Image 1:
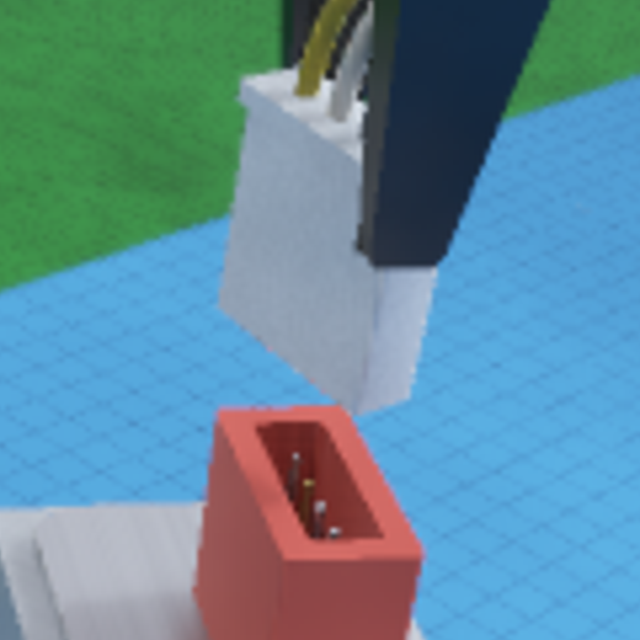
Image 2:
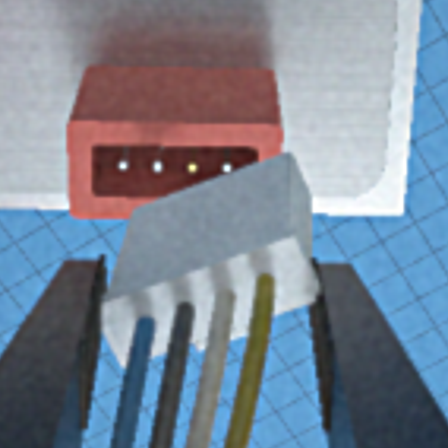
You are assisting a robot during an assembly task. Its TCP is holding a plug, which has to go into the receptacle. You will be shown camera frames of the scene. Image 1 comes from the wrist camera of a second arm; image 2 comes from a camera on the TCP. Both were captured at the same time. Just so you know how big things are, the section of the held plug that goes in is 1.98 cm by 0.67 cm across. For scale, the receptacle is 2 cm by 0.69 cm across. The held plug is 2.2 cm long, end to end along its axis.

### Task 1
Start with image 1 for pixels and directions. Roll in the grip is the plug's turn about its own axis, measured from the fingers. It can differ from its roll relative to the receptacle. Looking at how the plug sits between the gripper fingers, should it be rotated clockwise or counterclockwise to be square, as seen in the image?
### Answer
Clockwise

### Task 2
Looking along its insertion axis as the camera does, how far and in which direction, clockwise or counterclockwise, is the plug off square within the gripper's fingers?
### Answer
It's 24.6° counterclockwise off square in the fingers.

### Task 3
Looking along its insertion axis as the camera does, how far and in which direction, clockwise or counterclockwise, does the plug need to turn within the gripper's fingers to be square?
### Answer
It needs to turn 24.6° clockwise in the fingers.

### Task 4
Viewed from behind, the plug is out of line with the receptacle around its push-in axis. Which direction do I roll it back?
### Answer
Clockwise

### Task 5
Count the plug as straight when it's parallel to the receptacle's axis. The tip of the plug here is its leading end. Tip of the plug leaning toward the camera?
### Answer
No

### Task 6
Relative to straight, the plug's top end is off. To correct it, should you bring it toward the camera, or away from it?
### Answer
away

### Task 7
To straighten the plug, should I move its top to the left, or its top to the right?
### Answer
Top to the left

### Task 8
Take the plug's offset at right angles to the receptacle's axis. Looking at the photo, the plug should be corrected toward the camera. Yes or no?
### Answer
Yes

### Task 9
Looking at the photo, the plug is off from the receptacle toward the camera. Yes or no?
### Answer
No

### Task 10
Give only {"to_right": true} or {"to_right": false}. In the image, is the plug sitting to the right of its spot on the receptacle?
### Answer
{"to_right": false}

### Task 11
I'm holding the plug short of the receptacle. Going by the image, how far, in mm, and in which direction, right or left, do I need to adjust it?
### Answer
2.3 mm, right

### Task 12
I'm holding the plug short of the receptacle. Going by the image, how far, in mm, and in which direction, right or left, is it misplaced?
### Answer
2.3 mm, left
